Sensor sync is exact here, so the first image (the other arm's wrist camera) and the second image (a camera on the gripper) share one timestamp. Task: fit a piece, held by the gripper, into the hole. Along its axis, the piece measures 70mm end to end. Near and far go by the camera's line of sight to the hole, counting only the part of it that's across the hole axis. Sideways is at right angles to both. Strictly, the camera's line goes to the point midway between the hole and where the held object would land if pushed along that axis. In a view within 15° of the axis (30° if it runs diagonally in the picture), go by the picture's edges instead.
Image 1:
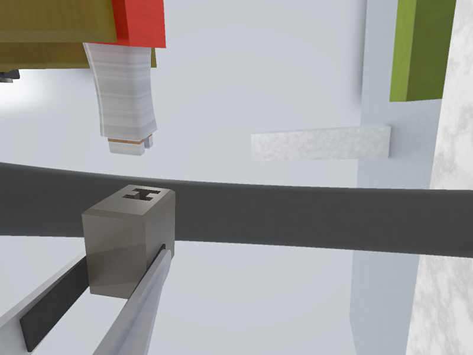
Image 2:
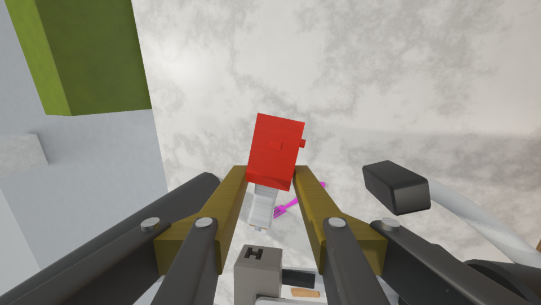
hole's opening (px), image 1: (142, 194)
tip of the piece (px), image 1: (132, 149)
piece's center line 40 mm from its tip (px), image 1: (114, 9)
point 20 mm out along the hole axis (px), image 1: (140, 141)
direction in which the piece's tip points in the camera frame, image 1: [-0.07, 0.88, 0.46]
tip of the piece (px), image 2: (258, 229)
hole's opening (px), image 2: (254, 253)
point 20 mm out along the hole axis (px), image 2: (254, 224)
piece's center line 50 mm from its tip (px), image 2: (275, 151)
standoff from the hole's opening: 17 mm
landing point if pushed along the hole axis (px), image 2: (258, 255)
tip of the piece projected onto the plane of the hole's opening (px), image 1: (134, 196)

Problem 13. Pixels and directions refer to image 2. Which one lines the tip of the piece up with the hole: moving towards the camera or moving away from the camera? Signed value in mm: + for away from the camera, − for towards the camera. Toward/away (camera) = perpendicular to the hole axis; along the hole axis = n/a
+2

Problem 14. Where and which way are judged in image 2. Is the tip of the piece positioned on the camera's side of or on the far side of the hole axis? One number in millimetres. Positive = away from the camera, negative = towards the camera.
-2

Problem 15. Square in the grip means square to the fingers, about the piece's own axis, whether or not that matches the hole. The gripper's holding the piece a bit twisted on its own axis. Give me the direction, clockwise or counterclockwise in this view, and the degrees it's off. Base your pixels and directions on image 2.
Clockwise, 7°

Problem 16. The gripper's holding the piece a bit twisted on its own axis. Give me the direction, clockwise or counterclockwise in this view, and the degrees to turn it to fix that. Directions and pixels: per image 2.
Counterclockwise, 7°

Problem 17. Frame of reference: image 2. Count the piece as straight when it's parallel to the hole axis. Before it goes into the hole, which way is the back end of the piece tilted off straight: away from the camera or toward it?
The back end is tilted 2° toward the camera.

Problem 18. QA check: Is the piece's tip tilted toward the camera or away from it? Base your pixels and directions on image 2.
The tip is tilted 2° away from the camera.

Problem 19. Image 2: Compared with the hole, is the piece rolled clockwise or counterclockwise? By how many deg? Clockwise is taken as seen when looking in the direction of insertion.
counterclockwise, 2 degrees

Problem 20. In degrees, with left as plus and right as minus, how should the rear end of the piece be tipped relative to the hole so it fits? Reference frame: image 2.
+11°

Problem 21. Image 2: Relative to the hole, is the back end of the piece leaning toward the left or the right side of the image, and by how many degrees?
Toward the right side, 11 degrees
